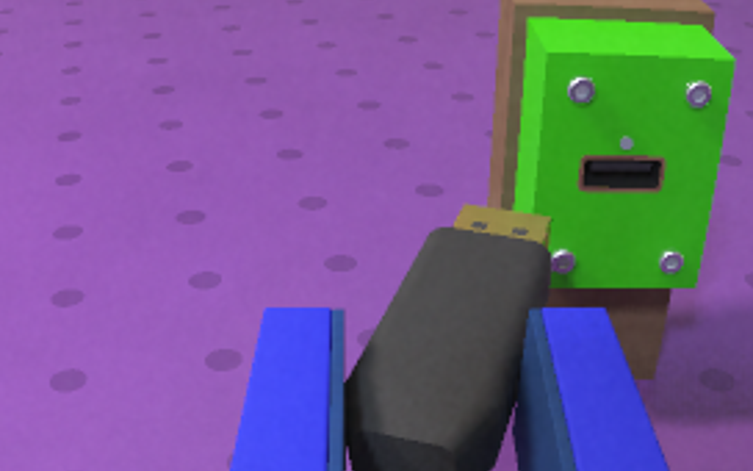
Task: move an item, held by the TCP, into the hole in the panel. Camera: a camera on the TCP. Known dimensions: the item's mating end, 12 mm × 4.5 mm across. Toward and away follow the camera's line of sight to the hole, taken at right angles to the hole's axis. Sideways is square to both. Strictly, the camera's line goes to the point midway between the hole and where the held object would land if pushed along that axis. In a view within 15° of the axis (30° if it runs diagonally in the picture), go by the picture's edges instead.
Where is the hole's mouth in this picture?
(622, 173)

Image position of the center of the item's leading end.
(506, 224)

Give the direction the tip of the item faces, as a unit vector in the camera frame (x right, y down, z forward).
[0.32, -0.49, 0.81]

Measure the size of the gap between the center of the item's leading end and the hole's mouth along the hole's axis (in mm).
19.6 mm

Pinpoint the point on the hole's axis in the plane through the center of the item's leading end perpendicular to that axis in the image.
(654, 235)

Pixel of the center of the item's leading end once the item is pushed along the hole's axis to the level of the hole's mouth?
(489, 162)

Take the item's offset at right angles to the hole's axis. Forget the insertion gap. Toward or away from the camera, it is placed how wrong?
Too much toward the camera

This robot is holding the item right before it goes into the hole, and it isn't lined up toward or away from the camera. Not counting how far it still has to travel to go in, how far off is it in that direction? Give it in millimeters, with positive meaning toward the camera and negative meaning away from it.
+10.4 mm

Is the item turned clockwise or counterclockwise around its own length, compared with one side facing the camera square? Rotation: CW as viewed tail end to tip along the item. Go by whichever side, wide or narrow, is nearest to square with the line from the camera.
Counterclockwise

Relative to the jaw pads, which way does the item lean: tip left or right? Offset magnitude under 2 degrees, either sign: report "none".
Right

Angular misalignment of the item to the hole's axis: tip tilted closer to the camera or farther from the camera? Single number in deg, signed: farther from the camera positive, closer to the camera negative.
+9

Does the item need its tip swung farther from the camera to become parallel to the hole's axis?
No
